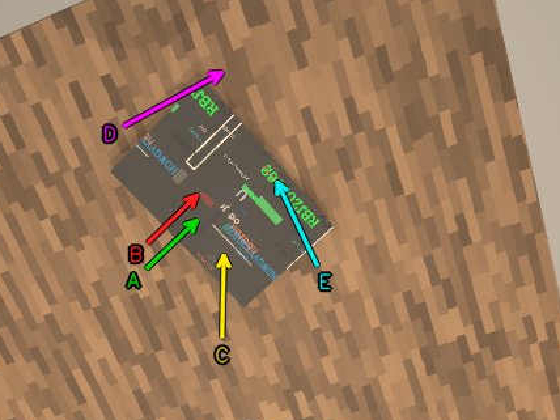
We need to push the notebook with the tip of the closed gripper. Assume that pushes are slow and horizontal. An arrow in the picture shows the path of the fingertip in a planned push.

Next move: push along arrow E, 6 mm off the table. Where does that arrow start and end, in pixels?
From (317, 265) to (277, 182)

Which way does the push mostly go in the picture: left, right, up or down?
up

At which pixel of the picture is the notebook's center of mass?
(223, 199)

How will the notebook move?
It slides, and turns counterclockwise by about 25° (seen from above).
